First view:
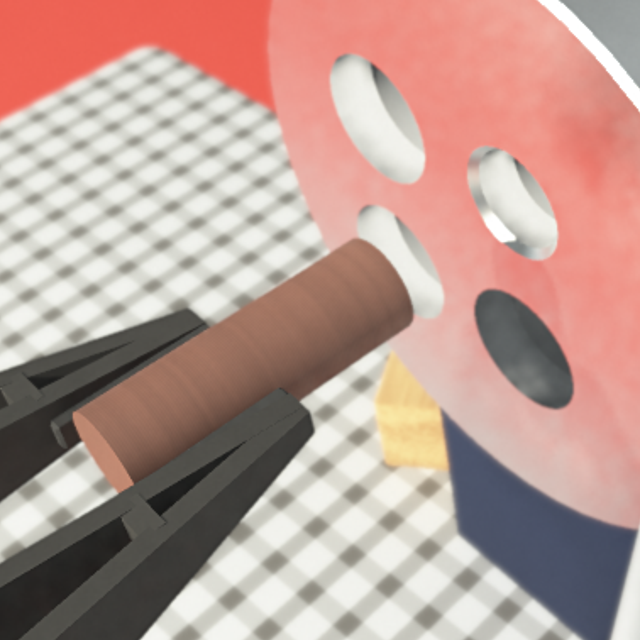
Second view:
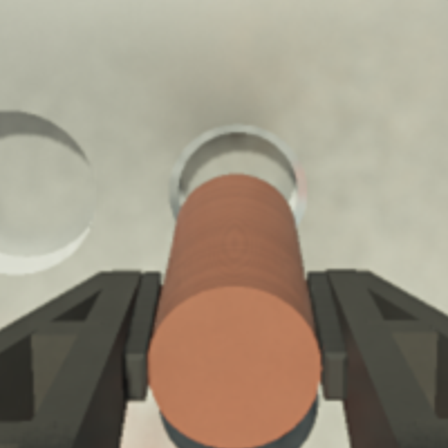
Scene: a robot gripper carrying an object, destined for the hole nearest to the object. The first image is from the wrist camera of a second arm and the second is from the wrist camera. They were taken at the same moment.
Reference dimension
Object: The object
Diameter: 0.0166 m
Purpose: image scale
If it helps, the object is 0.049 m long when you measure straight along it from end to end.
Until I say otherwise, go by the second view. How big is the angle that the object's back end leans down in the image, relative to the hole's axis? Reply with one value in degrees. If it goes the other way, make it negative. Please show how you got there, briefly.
Tip at [236, 233]
30 mm back along its center line: [235, 305]
If it were straight, that would be at [236, 305]
The difference has a component of 0.1 px down in the image
At about 8.56 px/mm, that's 0.1 / 8.56 = 0.0 mm
Its back end leans asin(0.0 / 30) = 0° that way
=> 0
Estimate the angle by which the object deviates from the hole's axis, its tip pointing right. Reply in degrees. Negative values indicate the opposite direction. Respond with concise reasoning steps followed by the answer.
Tip at [236, 233]
30 mm back along its center line: [235, 305]
If it were straight, that would be at [236, 305]
The difference has a component of 1.7 px left
At about 9.02 px/mm, that's 1.7 / 9.02 = 0.2 mm
Its back end leans asin(0.2 / 30) = 0° that way
=> 0
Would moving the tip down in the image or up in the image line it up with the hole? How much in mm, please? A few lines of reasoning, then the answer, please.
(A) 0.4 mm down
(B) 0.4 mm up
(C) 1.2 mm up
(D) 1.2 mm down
Tip at [236, 233], hole at [238, 192]
Gap along the axis ≈ 28.5 mm
Pushed straight in, it lands at [235, 185]
Its miss has a component of 7.5 px up in the image
Scale that way ≈ 6.09 px/mm
Offset = 7.5 / 6.09 = 1.2 mm
=> D
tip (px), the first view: [379, 283]
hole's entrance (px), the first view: [511, 203]
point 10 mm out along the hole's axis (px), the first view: [467, 232]
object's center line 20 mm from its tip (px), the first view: [276, 351]
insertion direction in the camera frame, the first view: [0.70, -0.49, 0.52]
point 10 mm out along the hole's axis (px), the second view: [238, 208]
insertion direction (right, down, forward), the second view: [-0.01, -0.24, 0.97]
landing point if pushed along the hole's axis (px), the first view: [509, 197]
